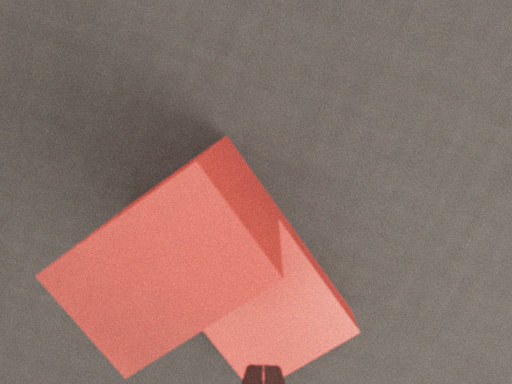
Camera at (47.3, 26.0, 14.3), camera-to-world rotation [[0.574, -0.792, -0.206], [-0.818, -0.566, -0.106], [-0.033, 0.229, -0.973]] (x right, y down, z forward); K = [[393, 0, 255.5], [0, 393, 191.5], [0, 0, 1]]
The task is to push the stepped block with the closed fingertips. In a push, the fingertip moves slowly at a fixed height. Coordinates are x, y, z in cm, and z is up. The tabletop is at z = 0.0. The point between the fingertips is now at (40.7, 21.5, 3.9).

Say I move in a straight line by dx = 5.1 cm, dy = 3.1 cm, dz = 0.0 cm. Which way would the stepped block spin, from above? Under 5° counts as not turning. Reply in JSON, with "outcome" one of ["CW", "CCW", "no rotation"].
{"outcome": "CCW"}

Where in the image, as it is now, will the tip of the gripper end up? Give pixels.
(280, 177)

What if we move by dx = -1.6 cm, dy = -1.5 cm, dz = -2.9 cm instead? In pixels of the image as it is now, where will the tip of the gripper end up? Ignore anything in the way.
(273, 369)
